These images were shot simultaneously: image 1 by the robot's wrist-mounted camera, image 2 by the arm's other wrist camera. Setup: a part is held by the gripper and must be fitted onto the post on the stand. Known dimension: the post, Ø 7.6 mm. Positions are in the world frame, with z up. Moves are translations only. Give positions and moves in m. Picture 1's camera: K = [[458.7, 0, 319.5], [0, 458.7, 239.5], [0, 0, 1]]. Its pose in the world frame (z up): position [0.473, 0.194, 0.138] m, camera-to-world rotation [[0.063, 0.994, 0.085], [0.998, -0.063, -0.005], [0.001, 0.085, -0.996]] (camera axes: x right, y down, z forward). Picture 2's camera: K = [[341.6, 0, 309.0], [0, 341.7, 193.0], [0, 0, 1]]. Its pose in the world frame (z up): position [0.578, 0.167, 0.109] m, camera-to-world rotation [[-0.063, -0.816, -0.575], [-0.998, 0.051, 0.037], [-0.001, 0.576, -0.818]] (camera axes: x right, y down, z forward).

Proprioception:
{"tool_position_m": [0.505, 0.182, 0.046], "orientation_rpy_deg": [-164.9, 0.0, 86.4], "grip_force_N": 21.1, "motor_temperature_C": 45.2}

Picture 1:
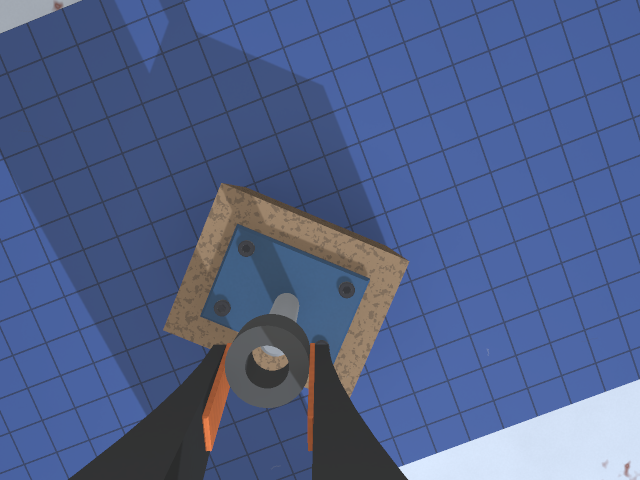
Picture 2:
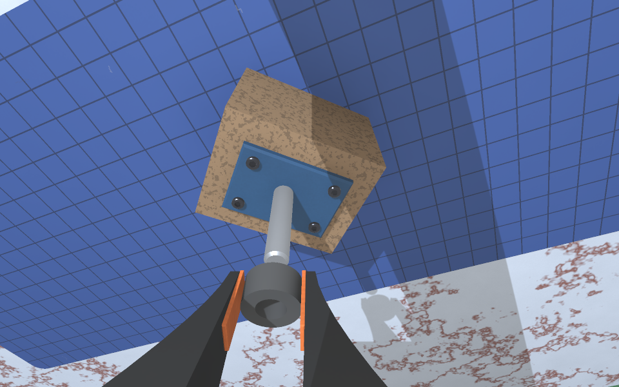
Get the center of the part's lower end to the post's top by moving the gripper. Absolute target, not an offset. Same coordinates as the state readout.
[0.505, 0.182, 0.039]
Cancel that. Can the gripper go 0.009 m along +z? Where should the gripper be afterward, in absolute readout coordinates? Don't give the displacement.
[0.505, 0.182, 0.055]
